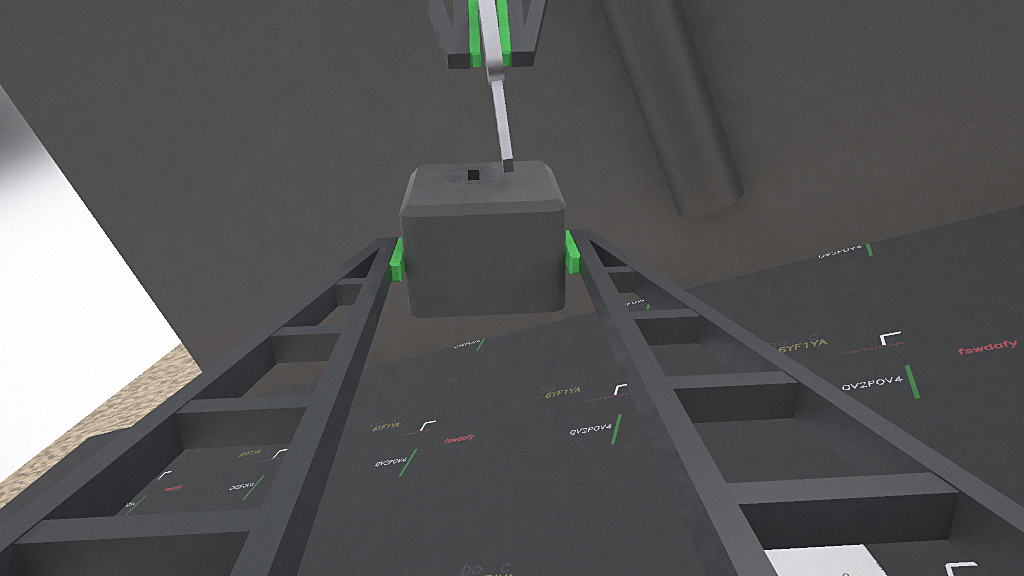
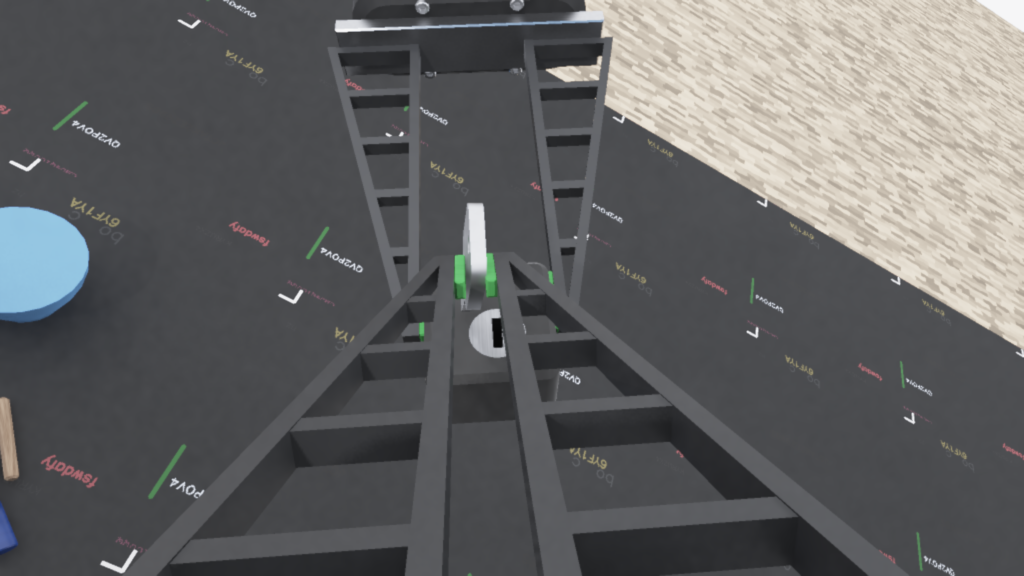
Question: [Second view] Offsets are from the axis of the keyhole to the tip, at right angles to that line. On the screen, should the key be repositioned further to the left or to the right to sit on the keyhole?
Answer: It should be repositioned further to the right.
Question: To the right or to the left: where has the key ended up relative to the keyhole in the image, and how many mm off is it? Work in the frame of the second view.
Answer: To the left, 7.9 mm
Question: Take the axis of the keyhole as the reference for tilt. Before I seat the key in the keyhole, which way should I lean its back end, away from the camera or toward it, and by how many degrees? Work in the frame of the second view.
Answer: Away from the camera, by 12 degrees.
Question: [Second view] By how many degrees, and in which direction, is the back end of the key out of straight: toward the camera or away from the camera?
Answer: 12°, toward the camera
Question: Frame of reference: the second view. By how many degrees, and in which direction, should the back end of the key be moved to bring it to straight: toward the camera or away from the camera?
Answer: 12°, away from the camera
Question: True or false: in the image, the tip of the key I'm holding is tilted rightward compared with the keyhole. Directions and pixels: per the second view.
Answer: False
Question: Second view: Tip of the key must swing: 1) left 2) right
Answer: 2
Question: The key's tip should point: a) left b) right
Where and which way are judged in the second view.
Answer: b
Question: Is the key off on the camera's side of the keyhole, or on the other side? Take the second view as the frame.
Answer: the other side
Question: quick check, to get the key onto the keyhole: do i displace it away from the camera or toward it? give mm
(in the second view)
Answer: toward the camera, 6.9 mm
